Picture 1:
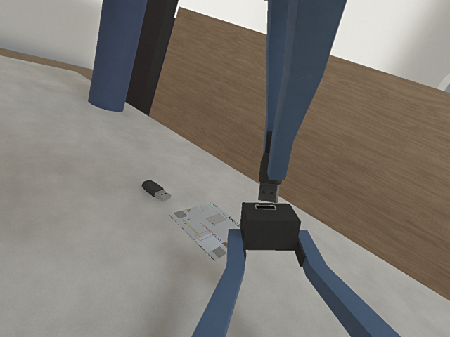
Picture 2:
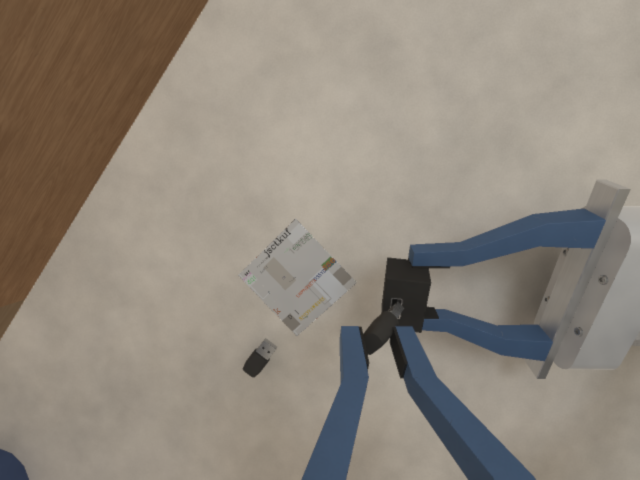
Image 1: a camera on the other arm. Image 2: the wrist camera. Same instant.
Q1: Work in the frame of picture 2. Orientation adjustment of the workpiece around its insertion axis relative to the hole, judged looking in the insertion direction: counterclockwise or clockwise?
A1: counterclockwise
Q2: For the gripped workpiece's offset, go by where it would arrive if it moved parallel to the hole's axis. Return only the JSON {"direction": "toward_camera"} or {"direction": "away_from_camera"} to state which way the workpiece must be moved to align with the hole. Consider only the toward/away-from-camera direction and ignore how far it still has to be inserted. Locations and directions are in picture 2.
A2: {"direction": "away_from_camera"}
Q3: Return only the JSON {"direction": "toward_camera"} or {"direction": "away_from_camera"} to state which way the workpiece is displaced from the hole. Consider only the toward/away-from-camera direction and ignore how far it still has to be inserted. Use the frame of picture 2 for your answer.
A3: {"direction": "toward_camera"}
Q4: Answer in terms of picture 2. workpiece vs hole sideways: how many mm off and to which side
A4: 1 mm, left
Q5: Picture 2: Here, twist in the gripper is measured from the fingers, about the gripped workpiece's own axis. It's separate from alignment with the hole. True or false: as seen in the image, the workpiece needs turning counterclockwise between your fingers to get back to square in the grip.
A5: True
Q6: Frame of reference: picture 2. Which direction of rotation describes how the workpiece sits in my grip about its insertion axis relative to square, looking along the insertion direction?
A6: Clockwise
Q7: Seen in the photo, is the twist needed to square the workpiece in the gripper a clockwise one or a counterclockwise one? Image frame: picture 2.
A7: It's a counterclockwise twist.
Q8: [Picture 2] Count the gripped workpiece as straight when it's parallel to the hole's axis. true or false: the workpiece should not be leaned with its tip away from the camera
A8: true
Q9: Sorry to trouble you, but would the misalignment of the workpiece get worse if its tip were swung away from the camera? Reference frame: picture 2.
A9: Yes
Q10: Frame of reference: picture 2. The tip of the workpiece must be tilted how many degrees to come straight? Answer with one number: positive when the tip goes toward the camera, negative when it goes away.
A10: +8°
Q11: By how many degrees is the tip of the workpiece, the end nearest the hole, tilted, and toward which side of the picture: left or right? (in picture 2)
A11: 19° to the right
